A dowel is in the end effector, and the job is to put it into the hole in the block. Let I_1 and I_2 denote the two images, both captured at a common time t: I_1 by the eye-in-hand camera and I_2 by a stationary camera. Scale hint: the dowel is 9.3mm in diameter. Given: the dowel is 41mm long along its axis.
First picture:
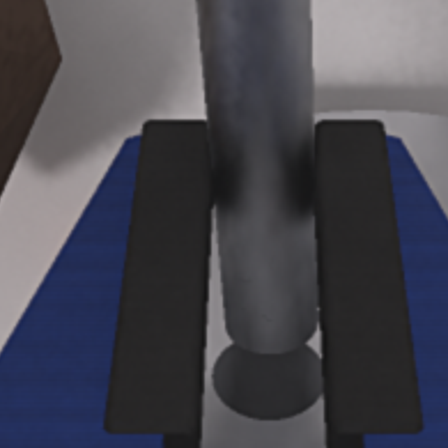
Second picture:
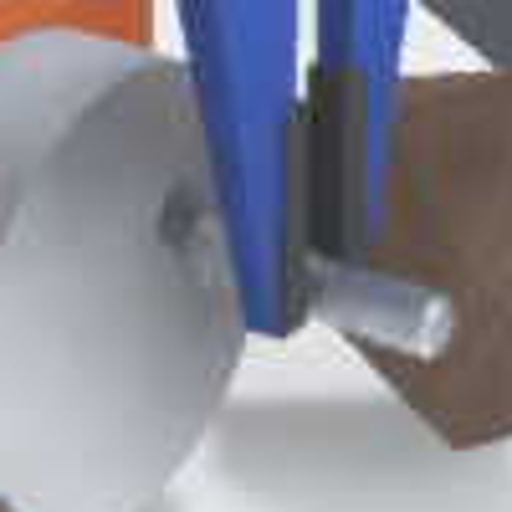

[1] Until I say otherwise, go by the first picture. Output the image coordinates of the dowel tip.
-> (272, 328)

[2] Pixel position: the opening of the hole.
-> (269, 375)

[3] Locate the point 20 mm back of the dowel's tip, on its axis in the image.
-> (262, 163)

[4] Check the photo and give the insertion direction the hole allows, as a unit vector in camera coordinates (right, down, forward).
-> [0.00, 0.76, 0.66]

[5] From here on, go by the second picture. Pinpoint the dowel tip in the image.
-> (193, 244)

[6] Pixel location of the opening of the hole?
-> (181, 214)

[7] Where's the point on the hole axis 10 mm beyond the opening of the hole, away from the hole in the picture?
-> (238, 232)

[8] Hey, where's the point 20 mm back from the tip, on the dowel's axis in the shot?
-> (312, 285)

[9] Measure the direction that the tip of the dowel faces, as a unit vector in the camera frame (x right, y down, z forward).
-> [-0.79, -0.27, 0.55]

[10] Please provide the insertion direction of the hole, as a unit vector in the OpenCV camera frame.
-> [-0.76, -0.22, 0.61]

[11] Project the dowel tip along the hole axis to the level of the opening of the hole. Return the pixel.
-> (180, 240)

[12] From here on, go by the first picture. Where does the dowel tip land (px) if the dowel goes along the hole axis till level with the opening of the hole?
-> (272, 345)

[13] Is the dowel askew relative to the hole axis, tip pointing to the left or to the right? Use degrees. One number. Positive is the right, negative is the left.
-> 3

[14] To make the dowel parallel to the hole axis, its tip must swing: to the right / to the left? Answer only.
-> Left

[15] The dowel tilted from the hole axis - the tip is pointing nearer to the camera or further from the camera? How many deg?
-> 4° nearer

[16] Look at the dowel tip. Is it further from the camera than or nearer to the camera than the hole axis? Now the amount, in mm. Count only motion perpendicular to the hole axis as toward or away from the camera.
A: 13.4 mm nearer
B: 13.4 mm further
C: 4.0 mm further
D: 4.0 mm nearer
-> C

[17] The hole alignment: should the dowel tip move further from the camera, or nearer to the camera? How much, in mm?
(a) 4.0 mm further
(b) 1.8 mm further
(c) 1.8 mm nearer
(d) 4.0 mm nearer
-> d

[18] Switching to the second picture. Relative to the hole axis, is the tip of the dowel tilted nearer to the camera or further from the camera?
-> Nearer

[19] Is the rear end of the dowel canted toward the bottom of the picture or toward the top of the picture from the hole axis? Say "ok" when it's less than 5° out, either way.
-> ok

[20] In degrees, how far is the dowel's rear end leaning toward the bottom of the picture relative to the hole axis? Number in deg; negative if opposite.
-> 2

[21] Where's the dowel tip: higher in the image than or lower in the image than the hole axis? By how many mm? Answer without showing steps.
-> 3.6 mm lower
